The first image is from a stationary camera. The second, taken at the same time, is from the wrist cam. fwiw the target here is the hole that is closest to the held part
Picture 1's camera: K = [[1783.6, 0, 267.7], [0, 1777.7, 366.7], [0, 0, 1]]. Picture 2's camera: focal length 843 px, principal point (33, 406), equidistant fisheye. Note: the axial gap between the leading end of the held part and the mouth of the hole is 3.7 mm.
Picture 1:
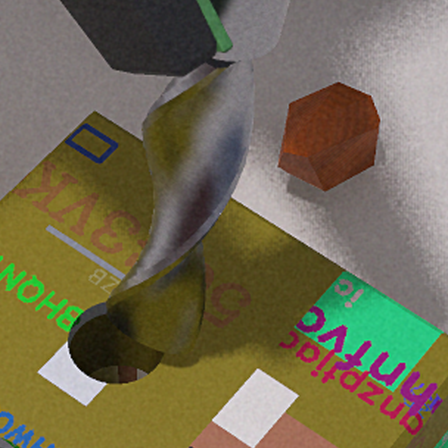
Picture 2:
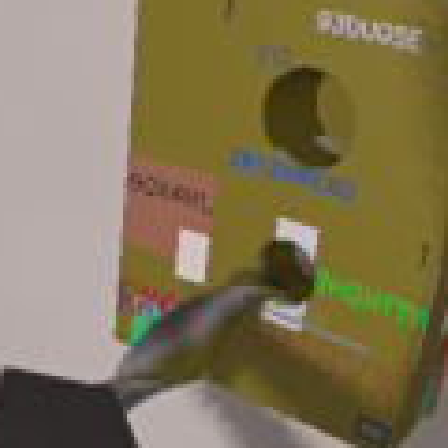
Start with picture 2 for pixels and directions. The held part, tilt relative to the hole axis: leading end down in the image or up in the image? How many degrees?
Up, 7°

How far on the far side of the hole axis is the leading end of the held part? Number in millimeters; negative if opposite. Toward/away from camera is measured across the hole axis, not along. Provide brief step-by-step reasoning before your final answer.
Picture 2: leading end at (256, 284), hole at (285, 273)
Picture 1: leading end at (150, 329), hole at (117, 341)
Let g be the gap along the axis, d the offset away from picture 2's camera, and s the offset downward in picture 2
s ≈ -0.7 mm
In picture 2 it looks 5.6 mm out along the axis: 0.53 g + 0.85 d = 5.6
In picture 1 it looks 4.4 mm across the axis (right is positive): 1.0 d - 0.06 s = 4.4
Solving: g = 3.6 mm, d = 4.4 mm
Answer: 4.4

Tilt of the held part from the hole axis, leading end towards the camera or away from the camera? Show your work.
If it were straight, the held part would be seen about 34° from end-on
It's seen about 44° from end-on
Its rear end leans 44 - 34 = 10° away from the camera, so its leading end points towards the camera
Answer: Towards
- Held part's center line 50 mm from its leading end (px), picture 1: (218, 41)
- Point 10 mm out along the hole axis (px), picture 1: (115, 301)
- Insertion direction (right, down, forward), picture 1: [-0.06, 0.51, 0.86]
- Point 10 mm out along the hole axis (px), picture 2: (259, 287)
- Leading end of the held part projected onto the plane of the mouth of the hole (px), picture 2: (266, 279)
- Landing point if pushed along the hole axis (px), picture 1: (150, 343)
